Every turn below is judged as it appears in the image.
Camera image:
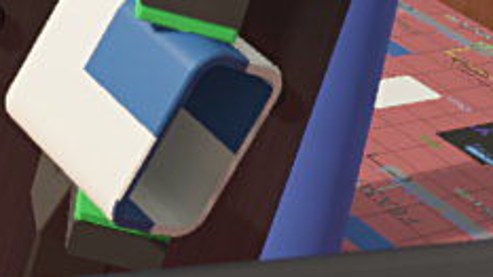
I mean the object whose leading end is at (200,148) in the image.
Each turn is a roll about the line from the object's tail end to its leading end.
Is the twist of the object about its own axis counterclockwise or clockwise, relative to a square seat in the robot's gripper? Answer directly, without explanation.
Clockwise

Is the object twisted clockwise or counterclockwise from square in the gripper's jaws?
Clockwise
